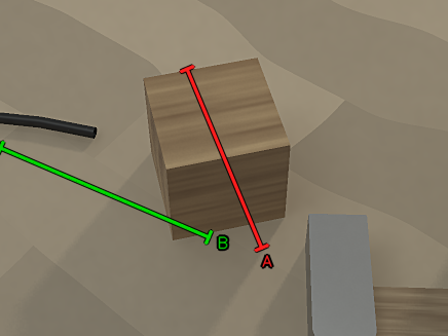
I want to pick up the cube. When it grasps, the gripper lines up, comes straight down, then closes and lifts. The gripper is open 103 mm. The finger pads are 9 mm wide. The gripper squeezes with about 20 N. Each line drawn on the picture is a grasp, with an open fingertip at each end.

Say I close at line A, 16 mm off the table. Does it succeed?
Yes
